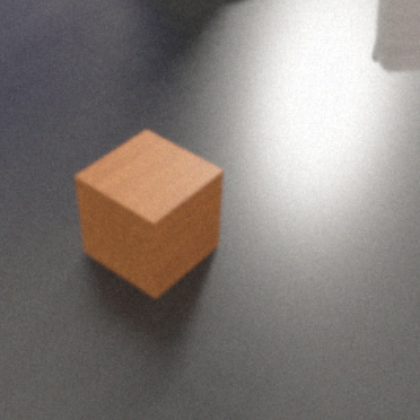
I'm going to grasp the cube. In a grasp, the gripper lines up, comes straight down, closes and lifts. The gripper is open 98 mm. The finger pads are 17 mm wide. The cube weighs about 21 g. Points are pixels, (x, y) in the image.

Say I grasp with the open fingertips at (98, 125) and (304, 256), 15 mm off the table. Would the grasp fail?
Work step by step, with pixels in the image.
Way in: clear.
The fingers overlap it by 18 mm from their tips.
Width at the pads: 32 mm
Once gripped, the pads press on it head-on.
Weight: about 21 g
Center of mass: (151, 212), 16 mm horizontally from the middle of where it's gripped
The pads can hold that.
Answer: No.
